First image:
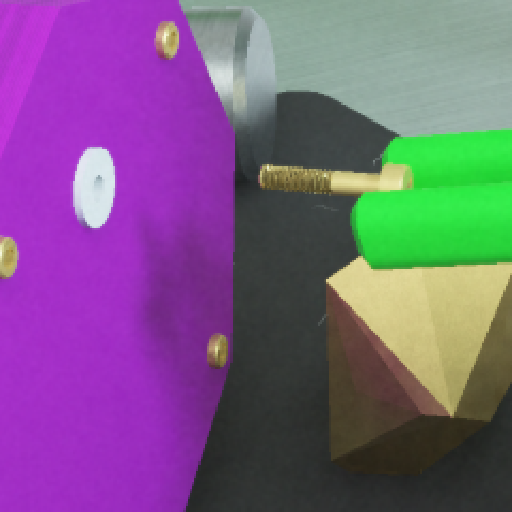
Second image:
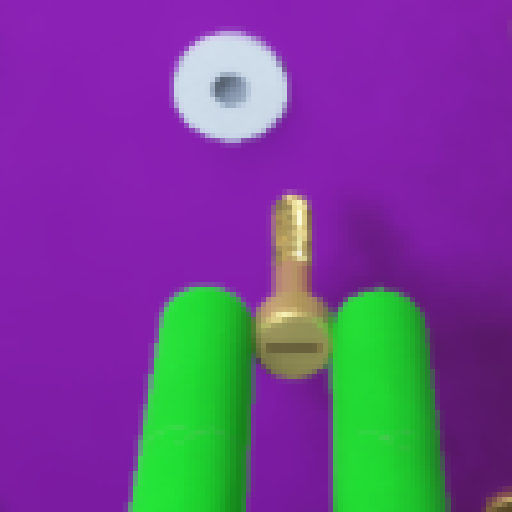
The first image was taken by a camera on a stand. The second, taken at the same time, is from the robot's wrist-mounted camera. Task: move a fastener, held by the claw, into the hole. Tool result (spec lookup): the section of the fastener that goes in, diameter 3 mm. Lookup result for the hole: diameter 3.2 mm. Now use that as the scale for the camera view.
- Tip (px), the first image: [263, 176]
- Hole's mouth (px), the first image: [98, 188]
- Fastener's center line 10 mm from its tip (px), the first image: [342, 183]
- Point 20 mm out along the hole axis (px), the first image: [251, 201]
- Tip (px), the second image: [292, 210]
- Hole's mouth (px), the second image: [230, 90]
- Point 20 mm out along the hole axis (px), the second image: [220, 211]
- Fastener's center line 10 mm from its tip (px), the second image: [292, 282]
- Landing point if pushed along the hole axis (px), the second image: [294, 91]
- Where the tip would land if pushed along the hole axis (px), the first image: [115, 164]
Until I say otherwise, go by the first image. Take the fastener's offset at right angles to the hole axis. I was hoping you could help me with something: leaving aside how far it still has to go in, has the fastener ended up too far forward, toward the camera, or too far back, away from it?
back
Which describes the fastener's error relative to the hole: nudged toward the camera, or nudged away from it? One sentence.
It's nudged away from the camera.
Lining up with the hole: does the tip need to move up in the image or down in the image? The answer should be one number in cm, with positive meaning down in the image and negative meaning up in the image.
0.3
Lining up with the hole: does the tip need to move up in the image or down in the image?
Down
